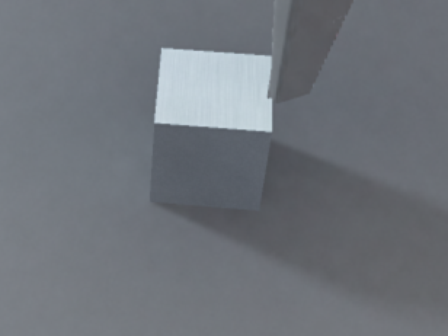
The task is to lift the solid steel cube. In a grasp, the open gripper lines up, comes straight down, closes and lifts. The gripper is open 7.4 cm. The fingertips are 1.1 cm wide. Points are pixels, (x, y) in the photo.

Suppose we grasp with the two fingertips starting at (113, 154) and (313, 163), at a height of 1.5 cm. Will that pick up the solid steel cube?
Yes.
